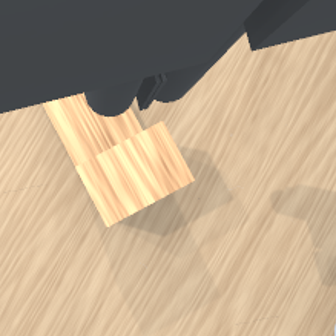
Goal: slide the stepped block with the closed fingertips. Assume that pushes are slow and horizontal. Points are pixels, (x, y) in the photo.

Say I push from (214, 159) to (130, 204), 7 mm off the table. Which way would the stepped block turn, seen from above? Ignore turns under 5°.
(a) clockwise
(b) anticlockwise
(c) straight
a
